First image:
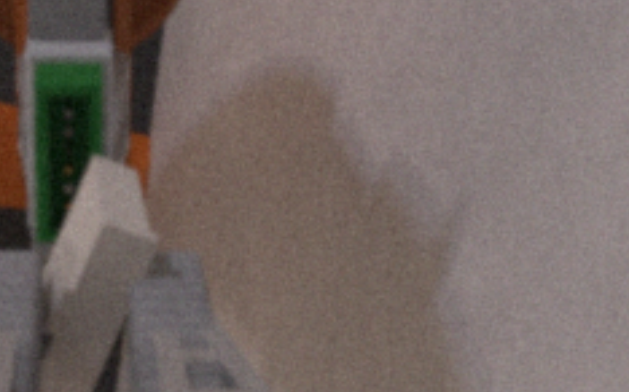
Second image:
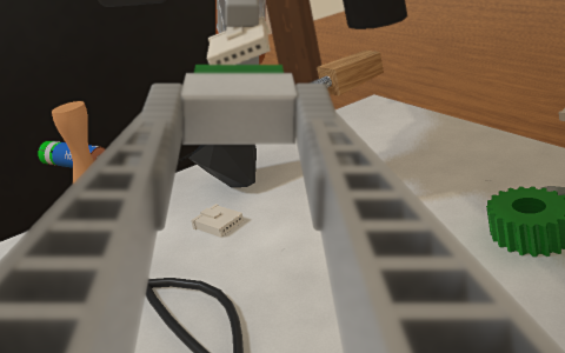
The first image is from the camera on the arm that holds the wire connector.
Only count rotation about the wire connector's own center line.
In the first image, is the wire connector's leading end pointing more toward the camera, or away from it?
Away
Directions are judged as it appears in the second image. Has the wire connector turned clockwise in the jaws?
No
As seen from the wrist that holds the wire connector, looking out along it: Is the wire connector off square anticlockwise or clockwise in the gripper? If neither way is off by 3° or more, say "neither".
Clockwise
